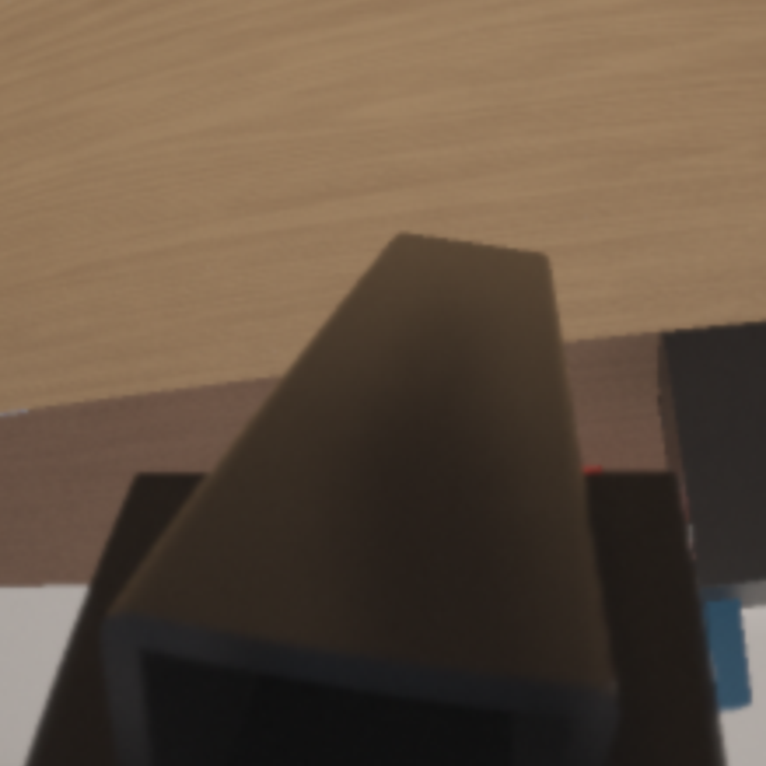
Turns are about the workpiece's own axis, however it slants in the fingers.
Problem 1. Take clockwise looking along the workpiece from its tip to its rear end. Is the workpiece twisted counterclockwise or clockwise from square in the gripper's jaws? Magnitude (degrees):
counterclockwise, 10°
